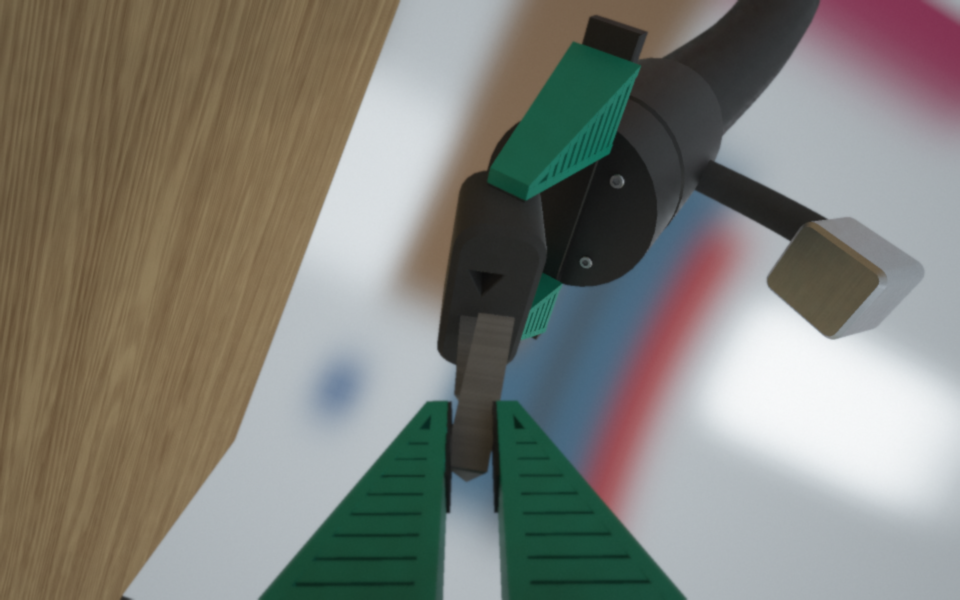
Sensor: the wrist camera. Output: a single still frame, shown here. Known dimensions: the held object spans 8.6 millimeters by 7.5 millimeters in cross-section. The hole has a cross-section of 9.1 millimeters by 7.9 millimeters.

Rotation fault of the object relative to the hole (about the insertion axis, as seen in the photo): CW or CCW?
CCW

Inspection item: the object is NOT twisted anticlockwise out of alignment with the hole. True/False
False

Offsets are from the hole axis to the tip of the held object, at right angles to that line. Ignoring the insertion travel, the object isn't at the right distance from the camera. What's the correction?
Bring it closer to the camera.

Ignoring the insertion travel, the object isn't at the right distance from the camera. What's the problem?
It's too far from the camera.

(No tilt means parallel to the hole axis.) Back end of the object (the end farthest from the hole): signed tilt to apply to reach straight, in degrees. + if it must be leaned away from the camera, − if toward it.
-10°

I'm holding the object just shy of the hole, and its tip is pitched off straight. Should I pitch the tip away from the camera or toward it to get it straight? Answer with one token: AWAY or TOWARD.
AWAY

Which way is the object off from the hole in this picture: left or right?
right

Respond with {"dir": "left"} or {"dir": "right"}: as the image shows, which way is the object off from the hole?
{"dir": "right"}

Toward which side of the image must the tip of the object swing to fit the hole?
Left
